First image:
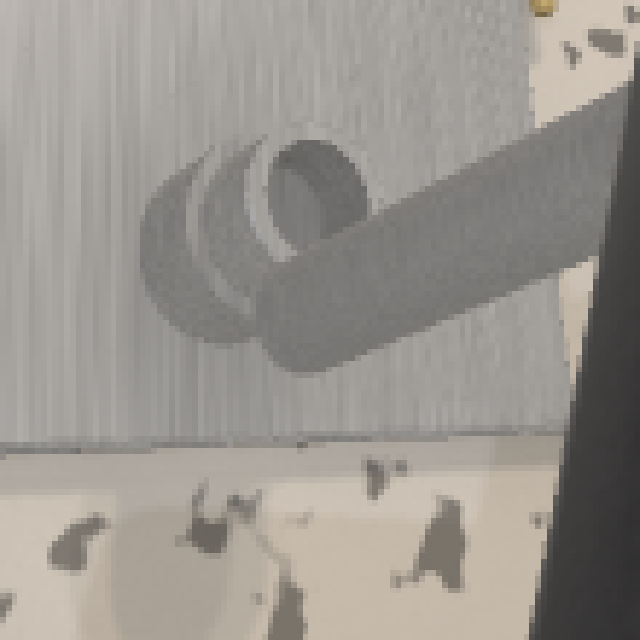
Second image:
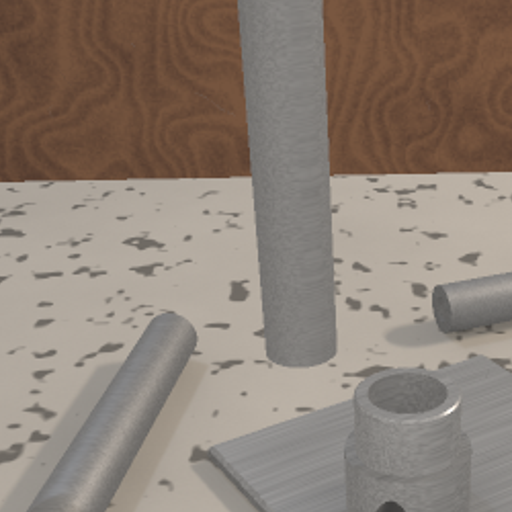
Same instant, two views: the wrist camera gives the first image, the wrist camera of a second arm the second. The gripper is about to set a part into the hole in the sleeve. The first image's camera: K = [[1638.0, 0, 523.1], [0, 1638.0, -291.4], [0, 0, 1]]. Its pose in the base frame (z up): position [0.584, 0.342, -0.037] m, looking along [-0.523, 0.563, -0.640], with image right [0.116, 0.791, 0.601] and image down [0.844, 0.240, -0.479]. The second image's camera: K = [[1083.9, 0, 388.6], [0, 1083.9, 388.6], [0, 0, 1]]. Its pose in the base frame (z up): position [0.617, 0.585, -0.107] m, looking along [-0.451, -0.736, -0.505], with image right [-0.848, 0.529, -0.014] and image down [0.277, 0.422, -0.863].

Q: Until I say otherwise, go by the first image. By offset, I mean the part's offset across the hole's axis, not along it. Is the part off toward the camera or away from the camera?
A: toward the camera

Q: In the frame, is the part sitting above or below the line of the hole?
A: Below
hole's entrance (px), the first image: x=318, y=197
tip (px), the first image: x=303, y=315
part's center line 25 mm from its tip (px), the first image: x=435, y=253
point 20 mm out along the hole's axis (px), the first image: x=411, y=146
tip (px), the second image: x=301, y=350
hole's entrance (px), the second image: x=407, y=392
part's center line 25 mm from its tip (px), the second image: x=293, y=211
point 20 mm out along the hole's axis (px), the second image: x=406, y=289
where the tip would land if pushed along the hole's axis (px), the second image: x=304, y=397
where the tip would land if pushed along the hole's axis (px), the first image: x=259, y=336

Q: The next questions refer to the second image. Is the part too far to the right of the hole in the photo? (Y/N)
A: N

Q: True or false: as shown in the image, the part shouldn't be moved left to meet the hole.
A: True
